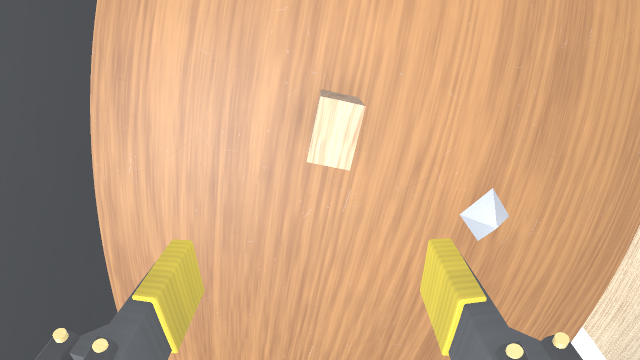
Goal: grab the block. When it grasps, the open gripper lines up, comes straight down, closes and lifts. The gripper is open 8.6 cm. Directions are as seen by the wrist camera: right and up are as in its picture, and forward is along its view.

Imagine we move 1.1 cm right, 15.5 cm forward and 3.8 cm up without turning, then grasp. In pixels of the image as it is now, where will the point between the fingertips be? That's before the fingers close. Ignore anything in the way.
(328, 174)

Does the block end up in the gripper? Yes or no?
No

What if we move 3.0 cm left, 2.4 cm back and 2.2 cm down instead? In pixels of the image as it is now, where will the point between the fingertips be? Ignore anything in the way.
(216, 350)

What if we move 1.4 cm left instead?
(271, 269)

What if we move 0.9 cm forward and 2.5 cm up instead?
(310, 202)

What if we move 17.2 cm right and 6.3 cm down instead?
(614, 347)

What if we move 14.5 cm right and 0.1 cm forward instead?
(603, 246)

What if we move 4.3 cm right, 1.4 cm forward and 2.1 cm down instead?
(411, 305)

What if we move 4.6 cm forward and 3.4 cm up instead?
(312, 179)

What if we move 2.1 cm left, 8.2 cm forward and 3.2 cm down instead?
(280, 284)
